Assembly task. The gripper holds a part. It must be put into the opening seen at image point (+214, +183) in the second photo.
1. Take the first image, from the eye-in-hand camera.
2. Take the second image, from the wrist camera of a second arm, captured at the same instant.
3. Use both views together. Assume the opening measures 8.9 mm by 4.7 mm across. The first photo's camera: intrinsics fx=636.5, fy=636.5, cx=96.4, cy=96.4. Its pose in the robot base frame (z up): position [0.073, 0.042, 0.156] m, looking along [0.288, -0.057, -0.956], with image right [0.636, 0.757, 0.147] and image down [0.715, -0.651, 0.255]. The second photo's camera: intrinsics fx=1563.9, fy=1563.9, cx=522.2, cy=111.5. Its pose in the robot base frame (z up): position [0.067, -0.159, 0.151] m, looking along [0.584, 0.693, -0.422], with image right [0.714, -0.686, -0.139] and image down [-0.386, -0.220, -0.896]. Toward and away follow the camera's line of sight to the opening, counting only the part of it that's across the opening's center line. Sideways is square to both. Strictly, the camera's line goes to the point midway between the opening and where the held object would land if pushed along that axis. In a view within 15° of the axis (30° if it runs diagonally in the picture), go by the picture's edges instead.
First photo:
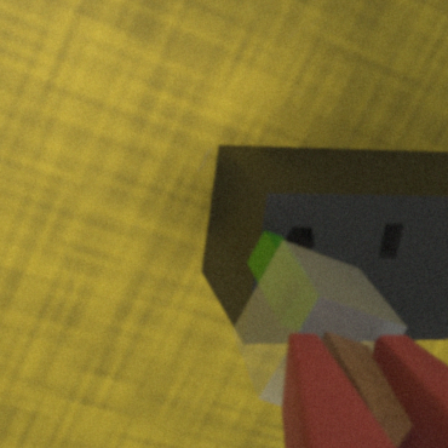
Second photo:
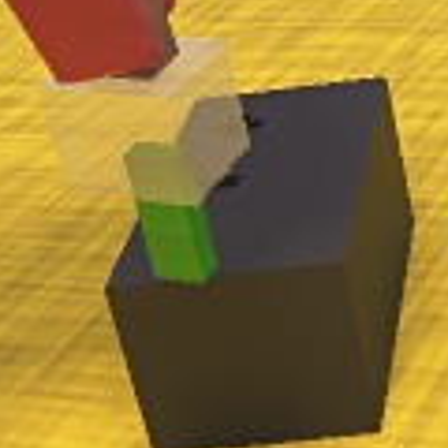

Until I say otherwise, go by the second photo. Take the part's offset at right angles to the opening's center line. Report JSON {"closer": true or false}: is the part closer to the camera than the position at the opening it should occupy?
{"closer": true}

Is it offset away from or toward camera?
Toward

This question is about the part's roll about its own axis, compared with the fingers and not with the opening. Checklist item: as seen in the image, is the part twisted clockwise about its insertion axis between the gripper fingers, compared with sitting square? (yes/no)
Yes

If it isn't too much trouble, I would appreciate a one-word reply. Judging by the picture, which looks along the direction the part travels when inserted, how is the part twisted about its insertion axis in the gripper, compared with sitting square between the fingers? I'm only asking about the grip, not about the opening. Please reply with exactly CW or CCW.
CW

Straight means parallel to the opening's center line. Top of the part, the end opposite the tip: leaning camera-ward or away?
Camera-ward

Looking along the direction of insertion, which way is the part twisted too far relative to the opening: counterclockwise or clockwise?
clockwise

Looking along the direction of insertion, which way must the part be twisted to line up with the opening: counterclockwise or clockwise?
counterclockwise

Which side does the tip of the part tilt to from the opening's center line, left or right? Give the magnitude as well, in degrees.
Left, 0.6°

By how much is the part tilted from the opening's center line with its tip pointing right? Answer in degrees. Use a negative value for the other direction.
-0.6

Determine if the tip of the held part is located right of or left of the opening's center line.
Left

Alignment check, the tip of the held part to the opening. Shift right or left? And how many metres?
Right, 0.0080 m
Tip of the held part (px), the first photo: (264, 249)
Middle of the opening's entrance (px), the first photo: (390, 241)
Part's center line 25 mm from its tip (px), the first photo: (305, 318)
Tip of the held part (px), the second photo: (186, 272)
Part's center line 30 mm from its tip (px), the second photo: (144, 107)
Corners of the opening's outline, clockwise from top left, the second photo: (192, 180), (242, 174), (237, 186), (186, 192)
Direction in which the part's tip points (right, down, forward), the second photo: [0.10, 0.86, 0.50]
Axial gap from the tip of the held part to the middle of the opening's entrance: 0.0005 m
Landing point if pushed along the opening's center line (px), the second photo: (187, 275)
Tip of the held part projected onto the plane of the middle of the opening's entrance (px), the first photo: (263, 247)
